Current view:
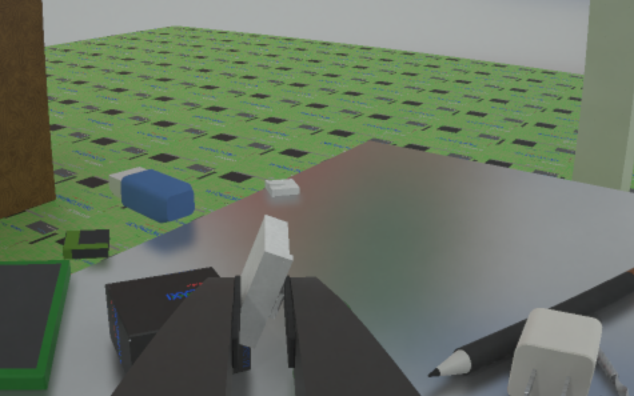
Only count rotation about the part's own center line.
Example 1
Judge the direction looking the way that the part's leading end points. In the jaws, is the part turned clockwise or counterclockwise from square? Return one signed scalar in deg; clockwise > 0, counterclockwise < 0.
19.9
